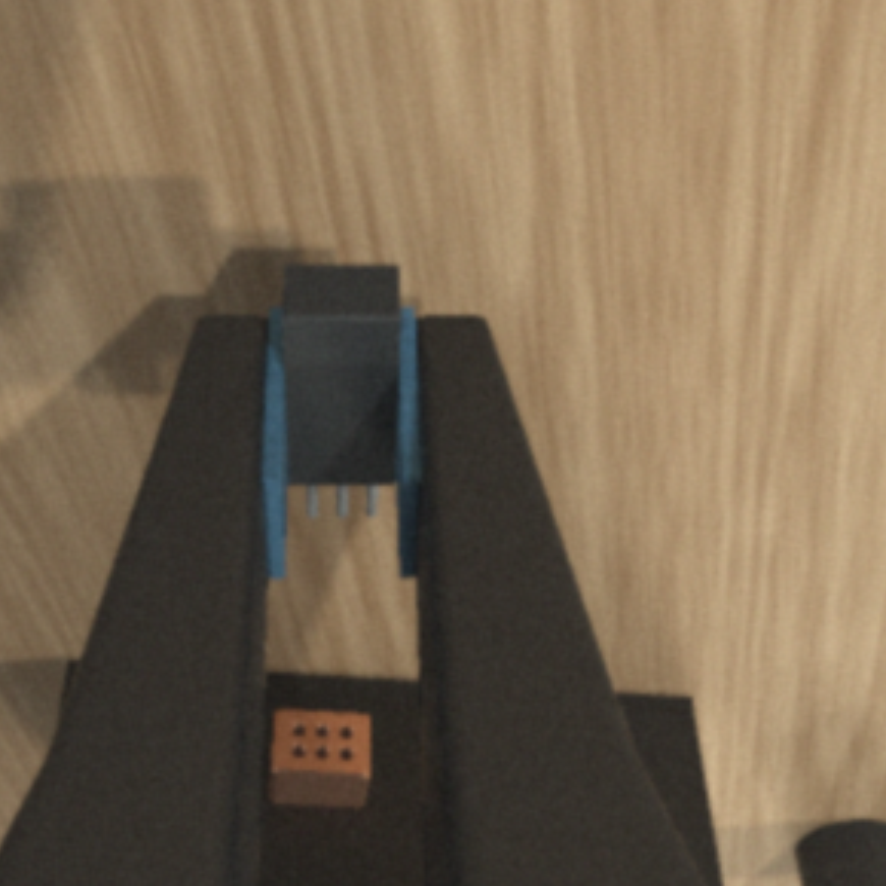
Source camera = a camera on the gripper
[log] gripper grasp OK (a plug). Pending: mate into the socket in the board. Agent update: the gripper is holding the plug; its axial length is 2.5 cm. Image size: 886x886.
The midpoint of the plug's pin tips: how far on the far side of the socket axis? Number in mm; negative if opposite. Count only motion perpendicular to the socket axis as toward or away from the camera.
-2
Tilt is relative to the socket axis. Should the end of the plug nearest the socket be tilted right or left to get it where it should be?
left
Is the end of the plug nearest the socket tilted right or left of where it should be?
right
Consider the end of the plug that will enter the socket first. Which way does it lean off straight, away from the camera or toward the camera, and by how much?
Away from the camera, 2°
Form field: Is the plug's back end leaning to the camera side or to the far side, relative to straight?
The back end leans 2° to the camera side.
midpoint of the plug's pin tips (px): (341, 501)
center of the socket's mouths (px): (322, 741)
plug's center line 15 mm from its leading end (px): (341, 383)
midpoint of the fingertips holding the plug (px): (341, 357)
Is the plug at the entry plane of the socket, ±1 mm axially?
no
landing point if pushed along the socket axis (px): (309, 754)
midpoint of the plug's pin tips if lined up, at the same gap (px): (357, 488)
